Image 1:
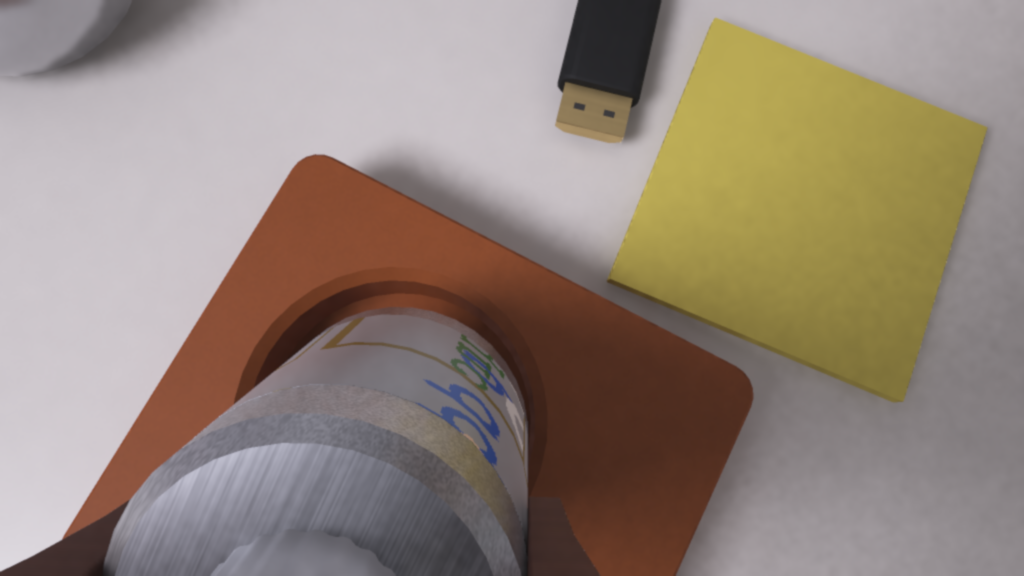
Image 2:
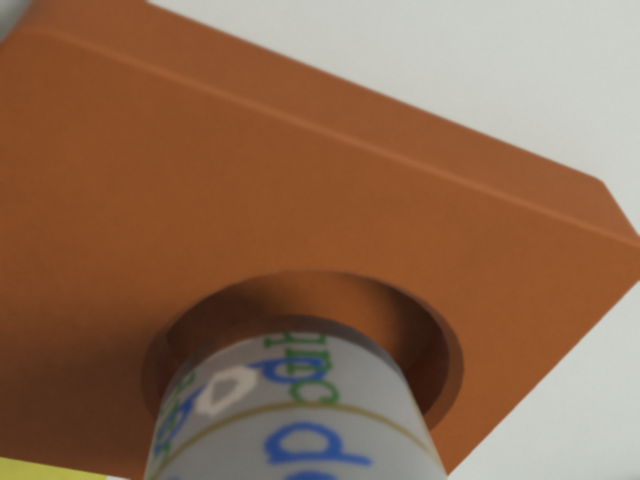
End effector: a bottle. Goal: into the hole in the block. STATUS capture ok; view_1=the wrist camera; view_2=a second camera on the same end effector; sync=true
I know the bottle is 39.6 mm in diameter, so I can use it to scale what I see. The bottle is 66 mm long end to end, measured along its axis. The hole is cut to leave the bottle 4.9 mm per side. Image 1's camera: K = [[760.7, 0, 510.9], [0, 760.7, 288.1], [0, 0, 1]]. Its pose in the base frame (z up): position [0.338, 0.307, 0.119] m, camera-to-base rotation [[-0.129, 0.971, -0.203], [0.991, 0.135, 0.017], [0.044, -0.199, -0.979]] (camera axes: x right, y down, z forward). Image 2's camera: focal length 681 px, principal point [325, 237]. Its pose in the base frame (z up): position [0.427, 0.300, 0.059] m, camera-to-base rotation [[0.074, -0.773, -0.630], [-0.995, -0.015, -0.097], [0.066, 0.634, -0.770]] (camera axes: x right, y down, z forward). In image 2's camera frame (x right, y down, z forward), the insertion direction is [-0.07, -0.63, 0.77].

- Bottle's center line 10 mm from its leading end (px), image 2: [291, 463]
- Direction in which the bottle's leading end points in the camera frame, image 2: [-0.10, -0.31, 0.94]
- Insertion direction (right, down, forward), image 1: [-0.04, 0.20, 0.98]
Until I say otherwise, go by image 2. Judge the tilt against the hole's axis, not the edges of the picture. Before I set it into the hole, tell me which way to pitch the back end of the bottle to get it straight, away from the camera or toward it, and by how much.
Away from the camera by 21°
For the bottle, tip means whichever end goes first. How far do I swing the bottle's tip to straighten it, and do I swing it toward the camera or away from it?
21°, toward the camera
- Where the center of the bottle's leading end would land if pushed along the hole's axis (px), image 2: [286, 385]
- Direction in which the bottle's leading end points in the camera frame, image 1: [0.02, -0.16, 0.99]
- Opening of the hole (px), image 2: [304, 388]
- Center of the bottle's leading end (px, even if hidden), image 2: [287, 424]
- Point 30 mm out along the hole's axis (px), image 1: [365, 413]
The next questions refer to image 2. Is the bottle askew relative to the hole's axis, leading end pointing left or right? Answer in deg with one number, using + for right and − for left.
-2
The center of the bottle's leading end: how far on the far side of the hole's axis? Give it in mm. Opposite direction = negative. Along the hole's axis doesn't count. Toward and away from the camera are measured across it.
-1
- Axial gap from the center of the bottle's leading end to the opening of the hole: 7 mm
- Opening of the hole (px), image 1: [391, 420]
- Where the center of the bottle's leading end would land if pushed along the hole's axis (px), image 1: [408, 426]
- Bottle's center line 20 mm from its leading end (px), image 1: [380, 476]
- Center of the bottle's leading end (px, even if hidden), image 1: [404, 425]
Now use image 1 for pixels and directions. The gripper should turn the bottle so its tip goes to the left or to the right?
So the tip goes to the left.
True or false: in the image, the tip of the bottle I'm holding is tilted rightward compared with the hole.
True
